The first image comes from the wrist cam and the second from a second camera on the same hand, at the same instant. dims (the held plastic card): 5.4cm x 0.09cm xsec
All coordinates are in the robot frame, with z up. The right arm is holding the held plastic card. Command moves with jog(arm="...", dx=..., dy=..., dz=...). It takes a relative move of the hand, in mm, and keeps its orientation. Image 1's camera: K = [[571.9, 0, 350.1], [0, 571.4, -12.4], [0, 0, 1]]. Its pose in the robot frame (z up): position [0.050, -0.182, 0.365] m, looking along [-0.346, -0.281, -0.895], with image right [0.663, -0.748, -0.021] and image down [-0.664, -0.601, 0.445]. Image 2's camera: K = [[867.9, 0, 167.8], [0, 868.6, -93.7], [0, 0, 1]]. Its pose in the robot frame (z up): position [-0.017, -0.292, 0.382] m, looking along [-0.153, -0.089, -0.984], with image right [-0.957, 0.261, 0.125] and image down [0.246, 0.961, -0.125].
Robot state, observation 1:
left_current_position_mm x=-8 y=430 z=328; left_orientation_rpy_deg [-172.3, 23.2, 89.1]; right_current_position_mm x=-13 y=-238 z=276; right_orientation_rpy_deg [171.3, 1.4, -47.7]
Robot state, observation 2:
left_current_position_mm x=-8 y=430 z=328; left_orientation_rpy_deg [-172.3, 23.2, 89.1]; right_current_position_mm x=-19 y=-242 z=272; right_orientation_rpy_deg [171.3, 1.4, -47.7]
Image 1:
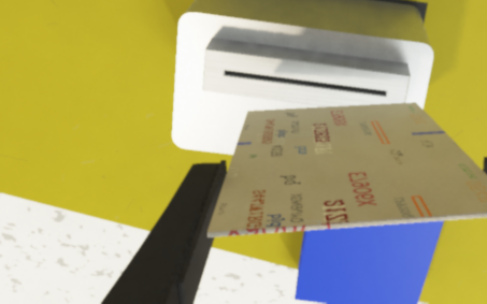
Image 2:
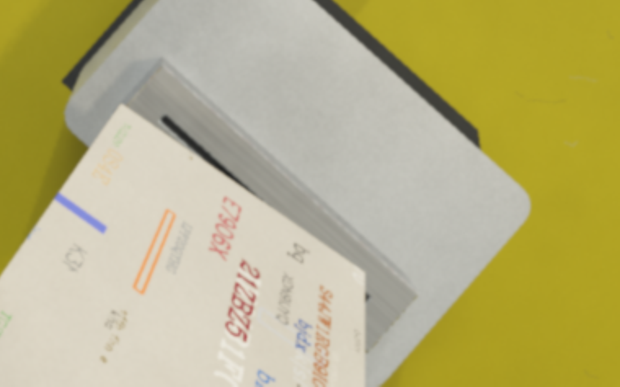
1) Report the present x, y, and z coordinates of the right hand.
x=-19 y=-242 z=272
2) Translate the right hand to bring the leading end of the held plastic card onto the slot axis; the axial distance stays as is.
jog(arm="right", dx=-4, dy=9, dz=0)
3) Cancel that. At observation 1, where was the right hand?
x=-13 y=-238 z=276
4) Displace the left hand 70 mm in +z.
jog(arm="left", dx=0, dy=0, dz=70)
